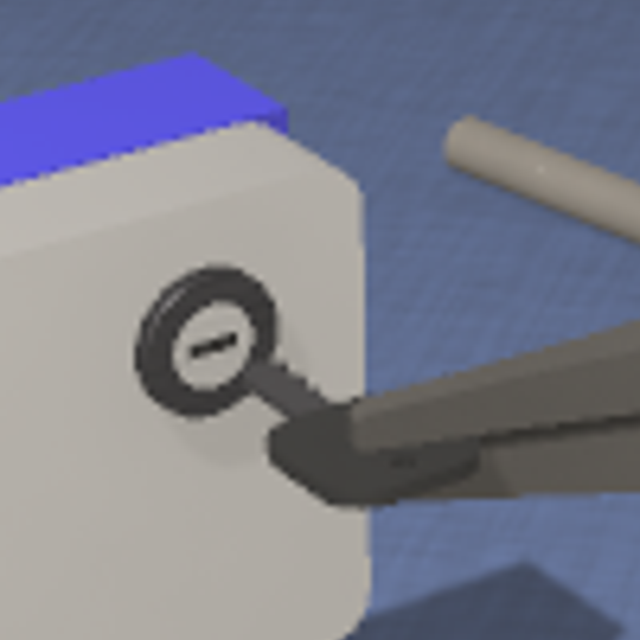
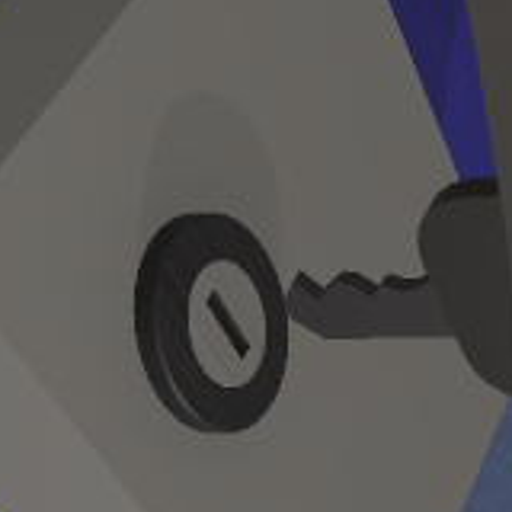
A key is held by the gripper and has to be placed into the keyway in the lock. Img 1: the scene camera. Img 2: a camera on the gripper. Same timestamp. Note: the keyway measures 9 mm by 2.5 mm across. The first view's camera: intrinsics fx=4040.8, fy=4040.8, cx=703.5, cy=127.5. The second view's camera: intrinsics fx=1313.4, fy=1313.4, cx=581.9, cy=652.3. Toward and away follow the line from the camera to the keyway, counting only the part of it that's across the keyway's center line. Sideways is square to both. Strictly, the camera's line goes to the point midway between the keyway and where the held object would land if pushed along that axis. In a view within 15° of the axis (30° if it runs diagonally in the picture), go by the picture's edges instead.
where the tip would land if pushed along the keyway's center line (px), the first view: [224, 346]
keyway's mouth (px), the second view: [228, 324]
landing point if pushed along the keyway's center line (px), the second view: [222, 306]
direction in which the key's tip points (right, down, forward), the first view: [-0.61, -0.32, 0.73]
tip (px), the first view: [255, 367]
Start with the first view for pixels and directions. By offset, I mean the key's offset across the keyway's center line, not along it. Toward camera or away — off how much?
2 mm away from the camera.
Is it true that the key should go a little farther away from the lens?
No
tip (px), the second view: [290, 304]
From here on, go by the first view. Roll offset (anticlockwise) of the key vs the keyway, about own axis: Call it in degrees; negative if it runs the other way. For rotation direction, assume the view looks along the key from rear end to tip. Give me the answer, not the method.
0
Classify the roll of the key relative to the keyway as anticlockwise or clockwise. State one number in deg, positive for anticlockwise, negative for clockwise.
0
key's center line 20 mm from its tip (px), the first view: [323, 414]
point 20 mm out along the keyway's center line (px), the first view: [279, 392]
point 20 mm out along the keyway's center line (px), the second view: [374, 321]
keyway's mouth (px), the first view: [213, 346]
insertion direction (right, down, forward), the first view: [-0.61, -0.32, 0.73]
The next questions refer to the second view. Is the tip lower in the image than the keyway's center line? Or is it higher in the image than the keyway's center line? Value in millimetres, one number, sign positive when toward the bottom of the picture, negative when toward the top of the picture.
-2
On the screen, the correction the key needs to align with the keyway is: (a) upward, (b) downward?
(b) downward
